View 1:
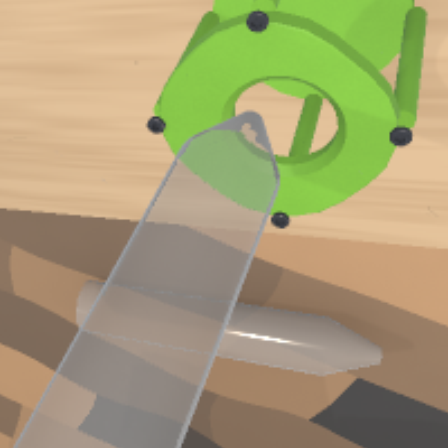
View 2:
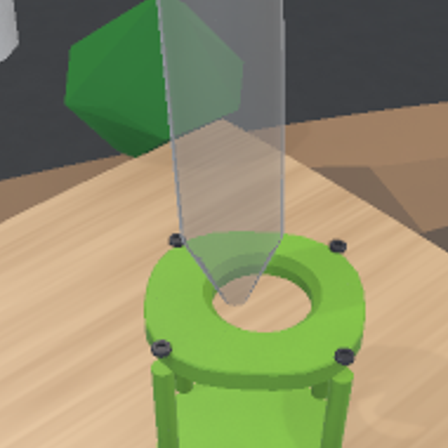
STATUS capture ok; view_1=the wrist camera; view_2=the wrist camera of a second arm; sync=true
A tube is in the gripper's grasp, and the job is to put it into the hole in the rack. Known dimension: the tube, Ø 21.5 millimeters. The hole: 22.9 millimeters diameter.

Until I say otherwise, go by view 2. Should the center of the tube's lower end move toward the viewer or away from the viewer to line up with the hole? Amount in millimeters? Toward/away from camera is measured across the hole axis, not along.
Away, 3.0 mm

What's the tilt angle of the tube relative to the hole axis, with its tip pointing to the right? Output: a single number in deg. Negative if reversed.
2.5

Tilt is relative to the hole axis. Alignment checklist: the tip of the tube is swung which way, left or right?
right

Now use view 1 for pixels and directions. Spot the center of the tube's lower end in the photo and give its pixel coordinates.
[251, 121]

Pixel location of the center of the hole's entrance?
[281, 128]

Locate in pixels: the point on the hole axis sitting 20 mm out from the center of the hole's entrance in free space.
[263, 185]

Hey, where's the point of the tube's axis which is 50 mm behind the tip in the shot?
[178, 277]

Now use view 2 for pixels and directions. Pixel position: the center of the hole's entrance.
[262, 290]

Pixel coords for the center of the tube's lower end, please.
[235, 297]

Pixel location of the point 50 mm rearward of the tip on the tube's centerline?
[225, 102]

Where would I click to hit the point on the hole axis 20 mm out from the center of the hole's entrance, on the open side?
[265, 219]

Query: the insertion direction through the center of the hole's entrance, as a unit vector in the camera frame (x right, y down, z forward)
[0.01, 0.66, 0.75]

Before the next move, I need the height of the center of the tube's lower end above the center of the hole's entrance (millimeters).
0.3 mm

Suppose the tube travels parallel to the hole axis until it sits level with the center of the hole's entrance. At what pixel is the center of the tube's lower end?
[235, 298]

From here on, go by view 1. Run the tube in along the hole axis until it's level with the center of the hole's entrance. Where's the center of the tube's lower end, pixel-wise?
[251, 120]
